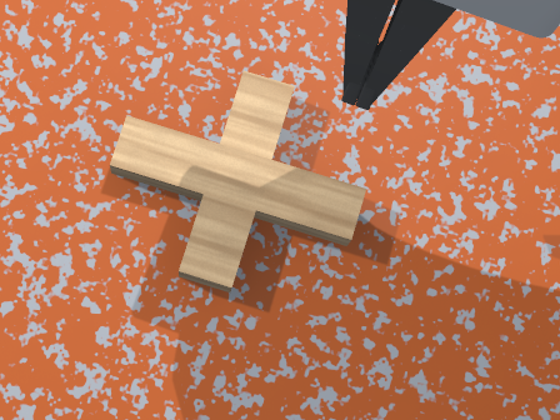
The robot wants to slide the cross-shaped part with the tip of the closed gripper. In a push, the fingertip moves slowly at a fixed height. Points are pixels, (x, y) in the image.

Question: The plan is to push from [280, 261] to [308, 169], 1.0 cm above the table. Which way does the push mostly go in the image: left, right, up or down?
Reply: up

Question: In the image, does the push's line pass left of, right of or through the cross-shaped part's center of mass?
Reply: Right of it

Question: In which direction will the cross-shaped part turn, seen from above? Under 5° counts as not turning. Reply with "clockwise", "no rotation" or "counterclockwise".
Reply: counterclockwise
